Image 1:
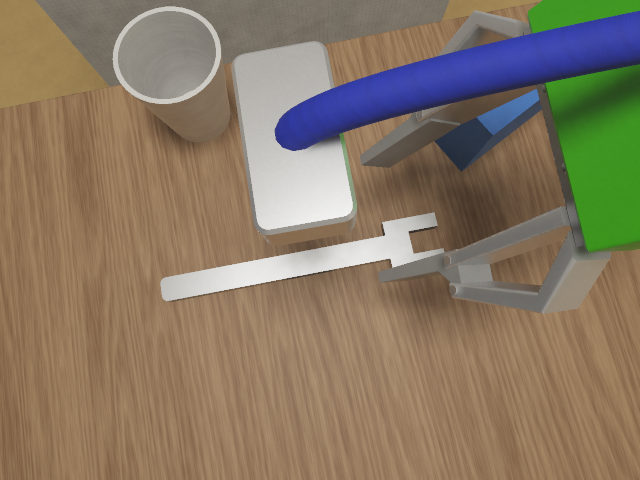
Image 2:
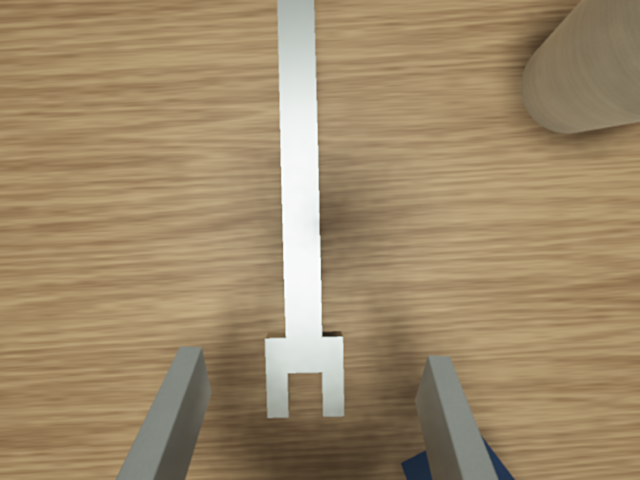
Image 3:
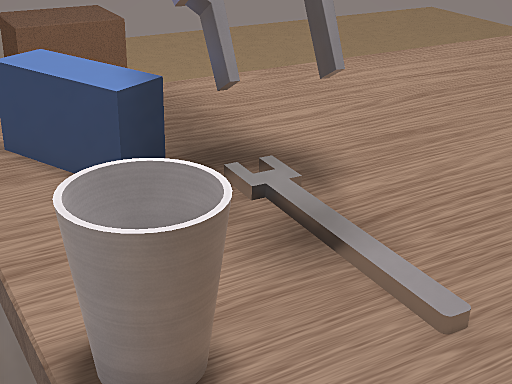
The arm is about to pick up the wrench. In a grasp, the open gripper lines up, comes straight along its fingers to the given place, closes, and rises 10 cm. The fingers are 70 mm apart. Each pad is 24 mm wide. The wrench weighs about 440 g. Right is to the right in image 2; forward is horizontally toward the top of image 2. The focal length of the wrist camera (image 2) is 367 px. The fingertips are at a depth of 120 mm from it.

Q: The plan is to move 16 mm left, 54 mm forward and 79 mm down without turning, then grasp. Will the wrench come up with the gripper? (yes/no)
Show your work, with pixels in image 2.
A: Open fingertips: (220, 212) and (351, 217)
Their height above the table: 12 mm
Way in: clear.
The fingers overlap it by 6 mm from their tips.
Width at the pads: 19 mm
Once gripped, the pads press on it head-on.
Weight: about 440 g
Center of mass: (301, 227)
The pads can hold that.
Answer: yes

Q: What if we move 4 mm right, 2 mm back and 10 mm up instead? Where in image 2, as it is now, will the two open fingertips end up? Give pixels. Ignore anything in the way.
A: (210, 390) and (444, 399)

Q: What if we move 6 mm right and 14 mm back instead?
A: (226, 414) and (439, 422)

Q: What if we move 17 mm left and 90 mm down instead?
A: (226, 308) and (348, 312)
